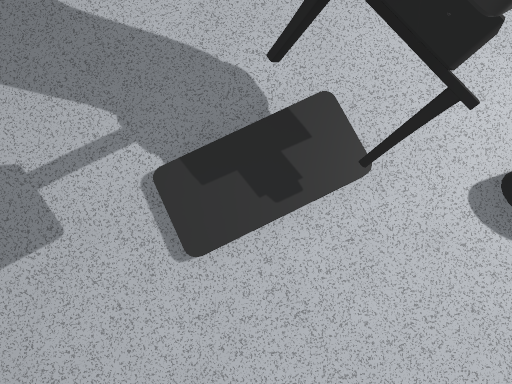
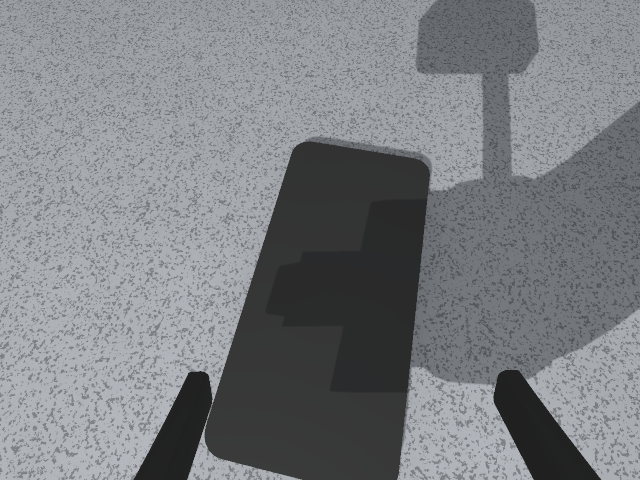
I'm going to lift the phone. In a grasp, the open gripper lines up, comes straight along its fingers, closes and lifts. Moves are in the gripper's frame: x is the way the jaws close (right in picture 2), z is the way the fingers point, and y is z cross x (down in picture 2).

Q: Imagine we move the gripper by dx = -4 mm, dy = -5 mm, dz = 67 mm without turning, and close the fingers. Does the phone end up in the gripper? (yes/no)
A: yes

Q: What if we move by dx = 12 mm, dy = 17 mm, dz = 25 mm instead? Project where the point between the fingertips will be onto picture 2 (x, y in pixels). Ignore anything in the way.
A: (376, 372)

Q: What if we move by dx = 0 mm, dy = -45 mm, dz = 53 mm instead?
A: (345, 205)

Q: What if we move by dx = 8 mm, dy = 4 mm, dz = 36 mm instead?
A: (366, 330)

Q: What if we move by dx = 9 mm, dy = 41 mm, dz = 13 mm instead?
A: (369, 439)

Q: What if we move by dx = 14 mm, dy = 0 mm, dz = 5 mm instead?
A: (392, 374)

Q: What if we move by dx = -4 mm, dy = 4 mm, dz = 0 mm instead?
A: (342, 395)

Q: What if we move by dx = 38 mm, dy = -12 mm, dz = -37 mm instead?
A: (536, 471)

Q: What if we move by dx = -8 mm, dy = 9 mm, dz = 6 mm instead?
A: (327, 393)
